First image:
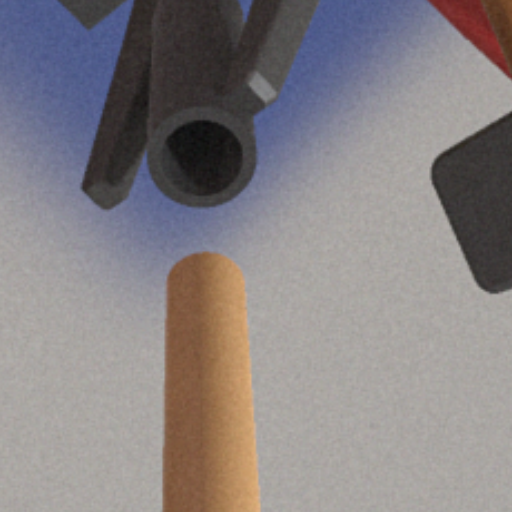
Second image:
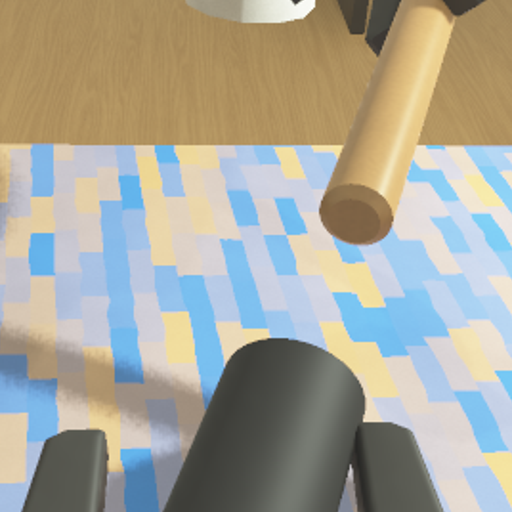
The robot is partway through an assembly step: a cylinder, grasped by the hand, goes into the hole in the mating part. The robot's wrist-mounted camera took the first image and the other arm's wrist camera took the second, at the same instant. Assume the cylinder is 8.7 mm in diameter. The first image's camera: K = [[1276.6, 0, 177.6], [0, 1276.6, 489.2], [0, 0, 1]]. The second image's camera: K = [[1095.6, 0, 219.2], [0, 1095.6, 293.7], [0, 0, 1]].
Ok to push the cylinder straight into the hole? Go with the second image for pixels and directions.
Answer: Yes. It's lined up and straight, so slide it straight in.
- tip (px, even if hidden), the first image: (205, 280)
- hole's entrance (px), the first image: (202, 158)
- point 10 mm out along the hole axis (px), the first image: (202, 196)
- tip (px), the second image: (353, 221)
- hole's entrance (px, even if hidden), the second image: (293, 393)
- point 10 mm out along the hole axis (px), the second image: (316, 327)
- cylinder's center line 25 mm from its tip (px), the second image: (391, 113)
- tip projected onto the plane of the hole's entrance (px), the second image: (293, 393)
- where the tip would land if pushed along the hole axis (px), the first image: (202, 158)

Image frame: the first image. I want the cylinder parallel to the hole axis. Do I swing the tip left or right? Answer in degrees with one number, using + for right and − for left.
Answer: 0
